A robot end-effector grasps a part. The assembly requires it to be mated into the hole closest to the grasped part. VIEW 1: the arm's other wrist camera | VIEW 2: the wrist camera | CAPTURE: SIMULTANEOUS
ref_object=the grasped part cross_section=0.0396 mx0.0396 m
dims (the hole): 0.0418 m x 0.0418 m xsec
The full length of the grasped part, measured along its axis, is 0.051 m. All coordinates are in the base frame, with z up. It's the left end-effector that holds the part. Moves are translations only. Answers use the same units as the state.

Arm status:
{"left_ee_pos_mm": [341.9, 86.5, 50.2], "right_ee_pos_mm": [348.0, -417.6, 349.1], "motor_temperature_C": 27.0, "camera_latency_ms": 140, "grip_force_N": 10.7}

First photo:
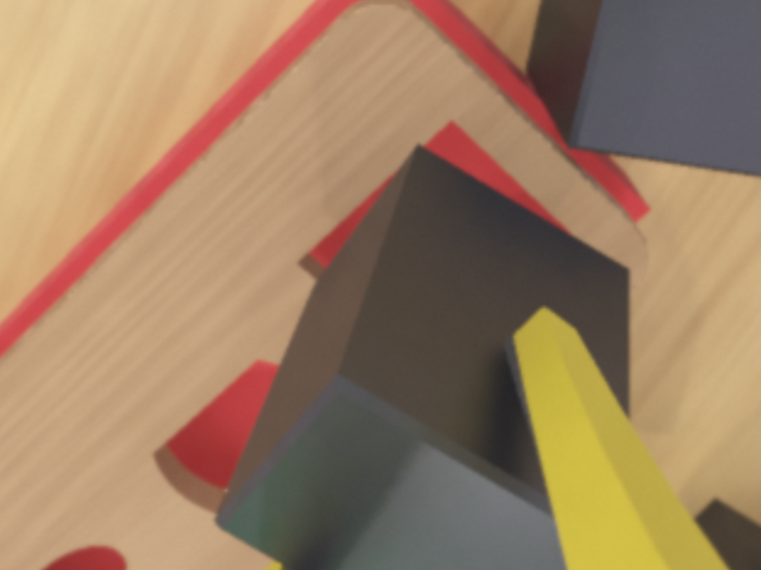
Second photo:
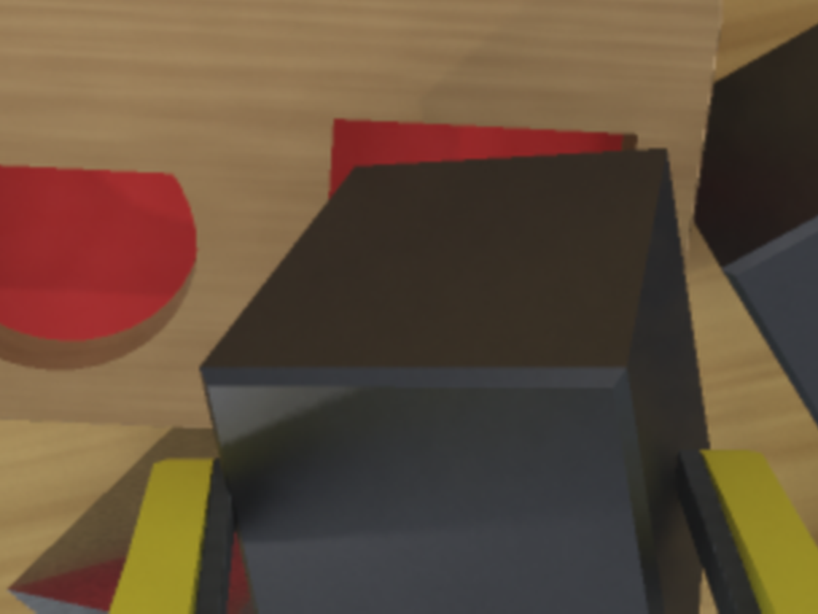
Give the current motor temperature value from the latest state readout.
27.0 C
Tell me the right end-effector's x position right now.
348.0
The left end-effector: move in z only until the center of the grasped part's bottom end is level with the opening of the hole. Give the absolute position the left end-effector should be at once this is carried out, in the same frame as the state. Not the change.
[341.9, 86.5, 34.6]
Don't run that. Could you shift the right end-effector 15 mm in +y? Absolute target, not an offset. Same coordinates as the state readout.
[348.0, -402.6, 349.1]
